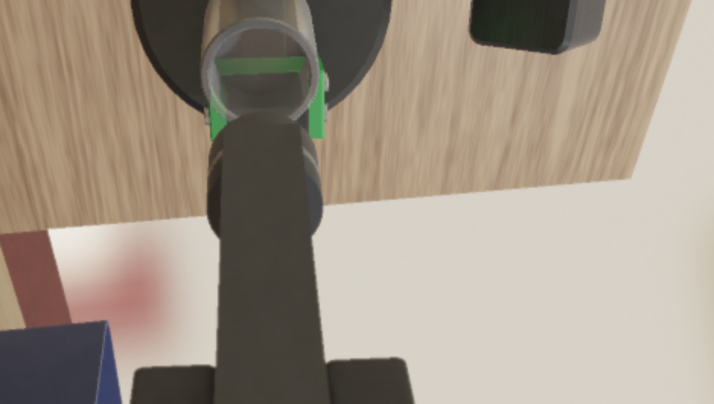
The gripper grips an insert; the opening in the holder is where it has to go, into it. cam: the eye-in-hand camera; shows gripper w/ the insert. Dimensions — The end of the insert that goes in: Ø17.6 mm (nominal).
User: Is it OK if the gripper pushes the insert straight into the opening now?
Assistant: Yes. It's lined up and straight, so push it straight in.
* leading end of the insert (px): [263, 158]
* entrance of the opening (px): [260, 77]
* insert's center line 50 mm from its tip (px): [271, 381]
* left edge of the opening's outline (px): [210, 78]
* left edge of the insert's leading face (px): [211, 160]
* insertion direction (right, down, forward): [-0.05, -0.67, 0.74]
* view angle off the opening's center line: 25°
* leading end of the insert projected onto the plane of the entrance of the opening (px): [260, 77]
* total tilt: 0°
